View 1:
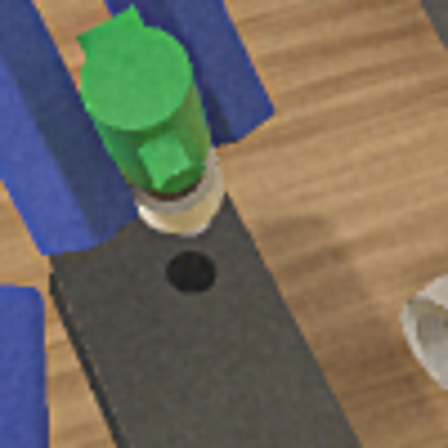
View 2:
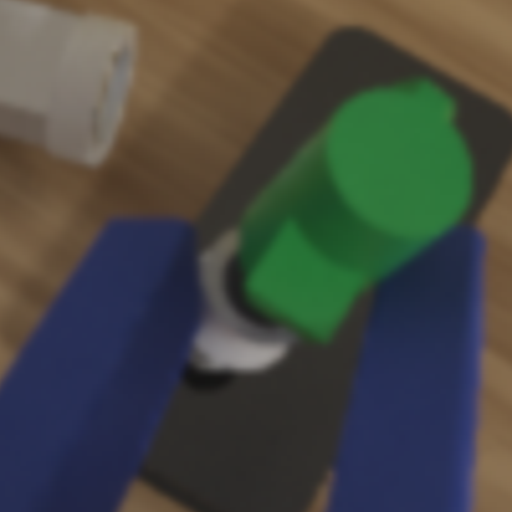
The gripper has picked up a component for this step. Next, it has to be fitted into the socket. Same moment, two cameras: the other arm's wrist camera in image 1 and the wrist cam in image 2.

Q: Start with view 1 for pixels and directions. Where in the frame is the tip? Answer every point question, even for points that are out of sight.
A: (187,213)
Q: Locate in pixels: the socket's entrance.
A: (191,272)
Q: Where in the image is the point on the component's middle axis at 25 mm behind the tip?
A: (169,167)
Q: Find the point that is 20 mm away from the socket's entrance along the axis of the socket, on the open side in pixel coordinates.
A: (198,220)
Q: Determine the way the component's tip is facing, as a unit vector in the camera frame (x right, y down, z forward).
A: [0.25, 0.29, 0.93]
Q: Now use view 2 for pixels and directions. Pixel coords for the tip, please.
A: (207,338)
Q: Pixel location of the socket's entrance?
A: (206,362)
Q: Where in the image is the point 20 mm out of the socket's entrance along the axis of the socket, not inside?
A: (209,318)
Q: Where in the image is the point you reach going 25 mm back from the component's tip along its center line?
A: (268,282)
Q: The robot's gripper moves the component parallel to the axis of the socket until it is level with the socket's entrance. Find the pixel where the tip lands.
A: (204,378)
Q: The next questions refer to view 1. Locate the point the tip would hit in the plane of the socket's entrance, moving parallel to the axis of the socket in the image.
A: (181,263)
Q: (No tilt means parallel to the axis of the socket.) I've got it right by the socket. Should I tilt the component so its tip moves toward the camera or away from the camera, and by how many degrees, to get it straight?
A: Tip toward the camera, 14.1°
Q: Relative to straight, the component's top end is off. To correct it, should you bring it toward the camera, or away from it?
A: away
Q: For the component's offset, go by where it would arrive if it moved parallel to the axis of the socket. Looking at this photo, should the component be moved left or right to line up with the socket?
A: It should be moved right.
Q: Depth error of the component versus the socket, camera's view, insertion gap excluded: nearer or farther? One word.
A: farther
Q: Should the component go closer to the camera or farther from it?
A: Closer
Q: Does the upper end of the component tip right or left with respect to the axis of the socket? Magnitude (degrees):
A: 9.1° left
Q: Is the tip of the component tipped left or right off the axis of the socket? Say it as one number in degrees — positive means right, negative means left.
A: 9.1
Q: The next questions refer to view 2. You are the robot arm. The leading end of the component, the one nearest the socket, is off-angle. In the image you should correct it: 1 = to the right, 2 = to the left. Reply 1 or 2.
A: 1
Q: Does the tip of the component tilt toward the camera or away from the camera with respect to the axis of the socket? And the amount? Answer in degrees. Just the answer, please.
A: 0.2° away
